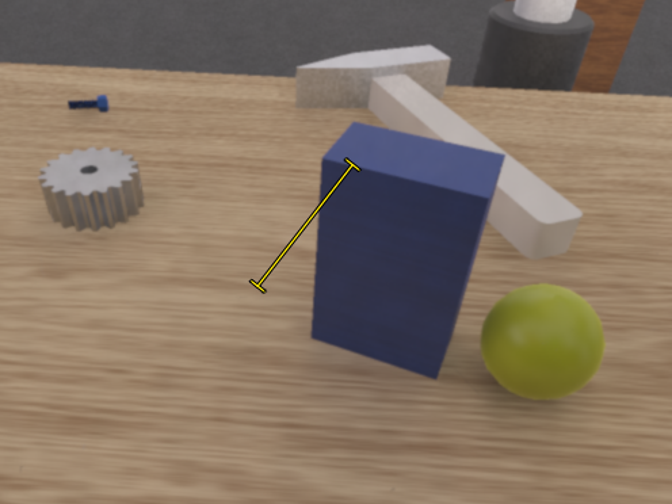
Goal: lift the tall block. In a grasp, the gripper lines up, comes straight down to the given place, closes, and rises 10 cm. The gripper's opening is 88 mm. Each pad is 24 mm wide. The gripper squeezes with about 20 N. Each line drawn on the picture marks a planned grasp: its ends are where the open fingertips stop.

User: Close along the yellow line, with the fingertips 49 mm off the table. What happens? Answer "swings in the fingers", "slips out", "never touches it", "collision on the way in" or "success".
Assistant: success
